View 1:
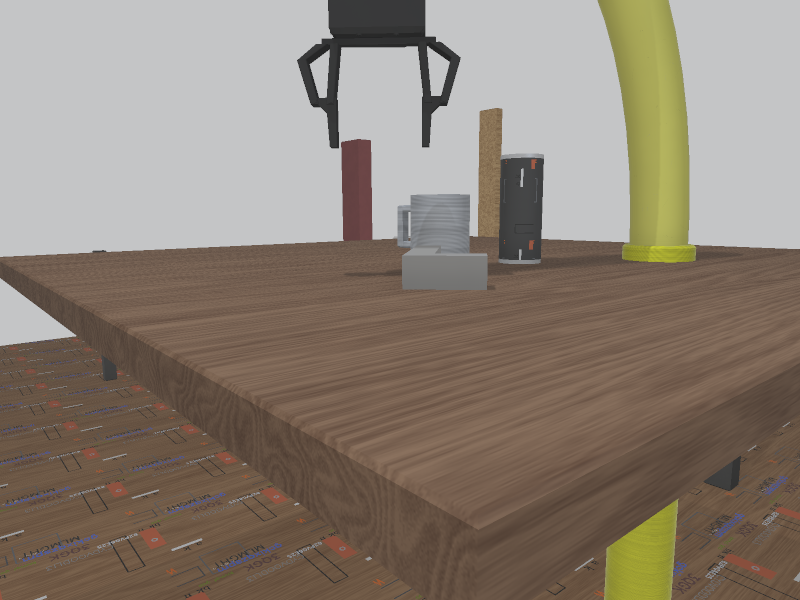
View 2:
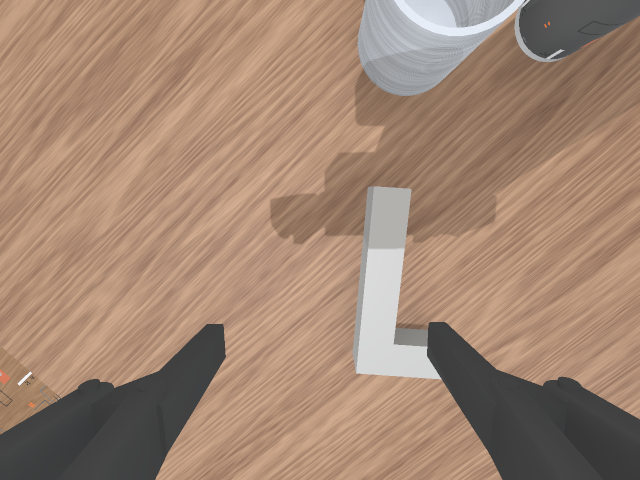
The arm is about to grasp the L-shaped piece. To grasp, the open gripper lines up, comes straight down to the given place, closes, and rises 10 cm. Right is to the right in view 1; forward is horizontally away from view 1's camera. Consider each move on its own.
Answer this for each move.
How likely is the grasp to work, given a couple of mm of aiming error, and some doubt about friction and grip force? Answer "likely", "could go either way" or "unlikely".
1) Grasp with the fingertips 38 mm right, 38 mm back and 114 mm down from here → likely
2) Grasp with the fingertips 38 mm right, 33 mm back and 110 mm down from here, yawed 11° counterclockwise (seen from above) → could go either way
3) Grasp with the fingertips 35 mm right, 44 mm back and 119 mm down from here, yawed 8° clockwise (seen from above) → likely
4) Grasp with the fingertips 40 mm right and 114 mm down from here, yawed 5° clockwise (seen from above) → likely
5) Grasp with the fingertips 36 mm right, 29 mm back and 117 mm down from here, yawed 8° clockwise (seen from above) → likely
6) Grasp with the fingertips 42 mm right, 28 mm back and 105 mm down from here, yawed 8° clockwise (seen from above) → likely
